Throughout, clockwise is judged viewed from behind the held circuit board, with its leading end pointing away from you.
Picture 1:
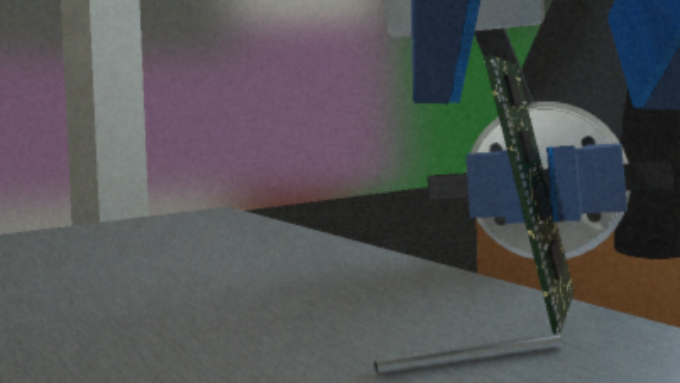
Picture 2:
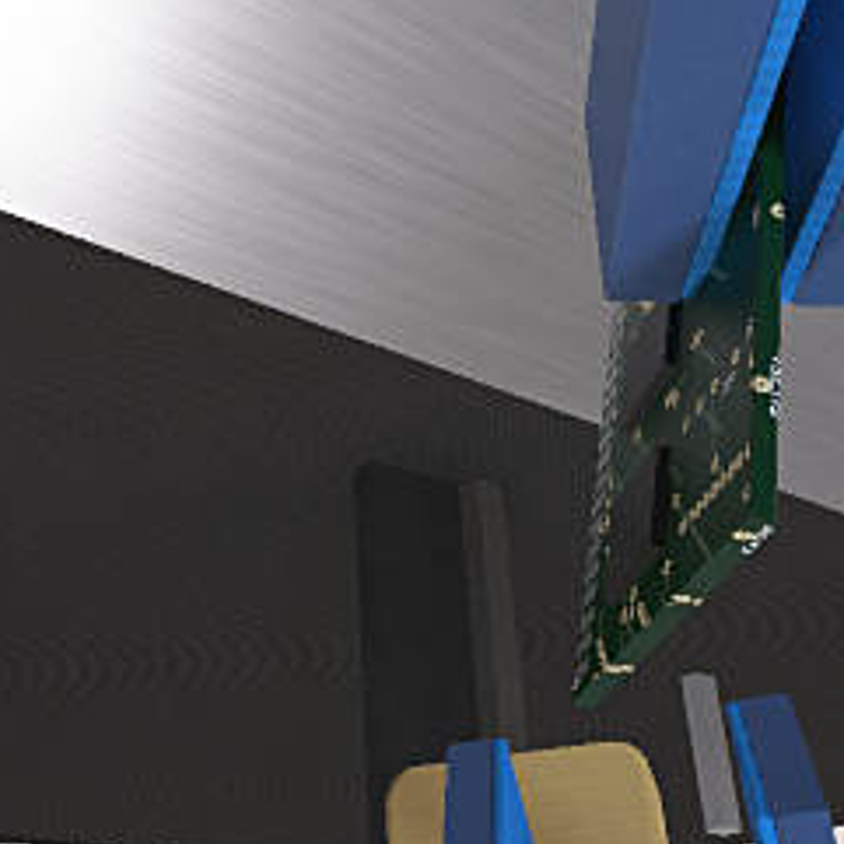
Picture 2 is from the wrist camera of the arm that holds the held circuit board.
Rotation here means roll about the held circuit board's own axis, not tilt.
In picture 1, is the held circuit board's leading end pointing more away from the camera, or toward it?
Toward
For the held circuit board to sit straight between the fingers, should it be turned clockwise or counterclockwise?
Counterclockwise
